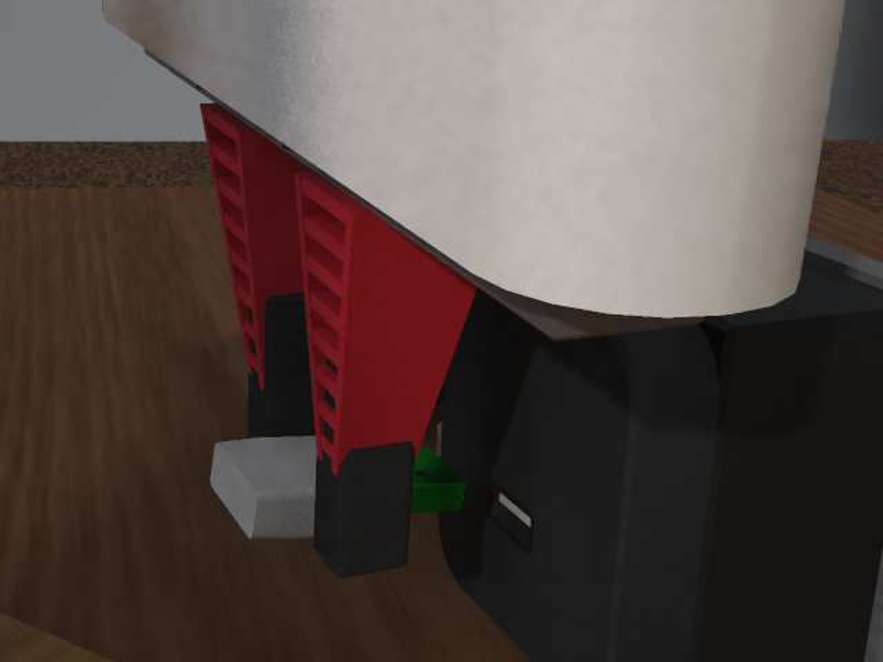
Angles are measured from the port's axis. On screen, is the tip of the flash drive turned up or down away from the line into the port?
down

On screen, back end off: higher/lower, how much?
Higher, 5°

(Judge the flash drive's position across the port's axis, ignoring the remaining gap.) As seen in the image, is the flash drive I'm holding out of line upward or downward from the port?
upward

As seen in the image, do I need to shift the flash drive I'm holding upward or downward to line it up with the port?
downward

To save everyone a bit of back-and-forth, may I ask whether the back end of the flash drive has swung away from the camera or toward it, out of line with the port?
Toward

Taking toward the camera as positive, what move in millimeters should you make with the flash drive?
-3 mm

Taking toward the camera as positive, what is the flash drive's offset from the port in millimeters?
3 mm
